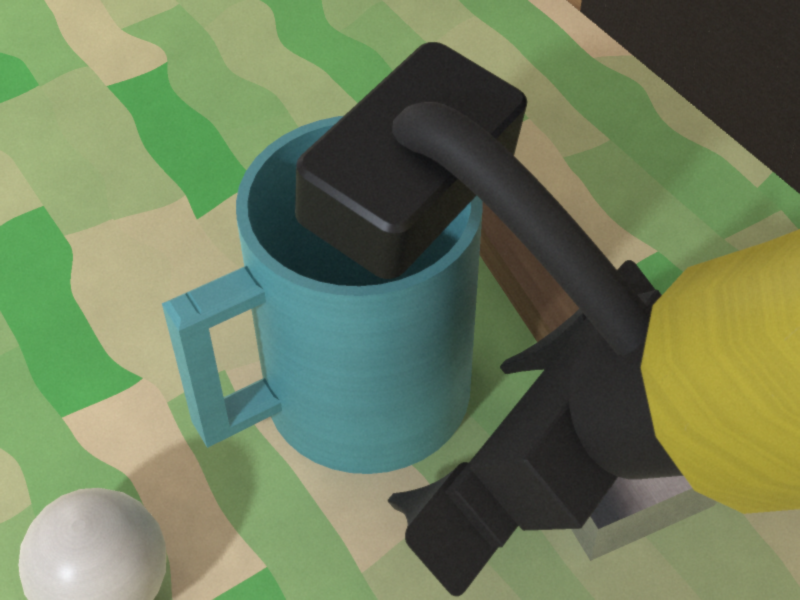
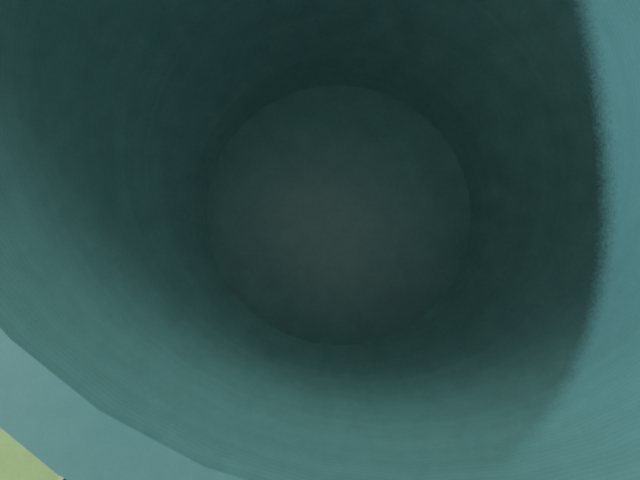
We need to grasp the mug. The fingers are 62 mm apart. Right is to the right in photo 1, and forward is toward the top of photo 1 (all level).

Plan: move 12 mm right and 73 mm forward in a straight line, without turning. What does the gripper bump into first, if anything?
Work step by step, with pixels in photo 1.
Path of the gripper's tip: (451, 431) to (479, 265)
Height above the table: 17 mm to 17 mm
After 21 mm, a finger hits the mug at (404, 440).
Answer: The mug
